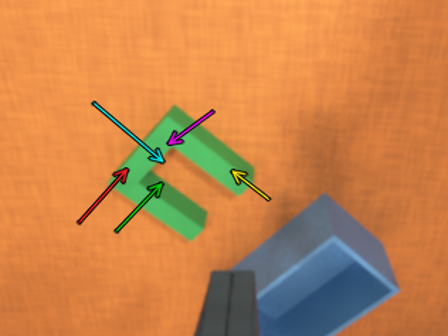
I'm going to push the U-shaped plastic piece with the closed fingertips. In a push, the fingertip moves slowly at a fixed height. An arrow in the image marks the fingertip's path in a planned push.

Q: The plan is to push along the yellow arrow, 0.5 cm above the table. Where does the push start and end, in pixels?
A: From (268, 199) to (233, 171)

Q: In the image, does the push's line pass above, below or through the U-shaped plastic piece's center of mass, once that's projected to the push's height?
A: Above it

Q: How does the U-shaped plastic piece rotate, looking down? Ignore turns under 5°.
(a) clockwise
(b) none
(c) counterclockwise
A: c
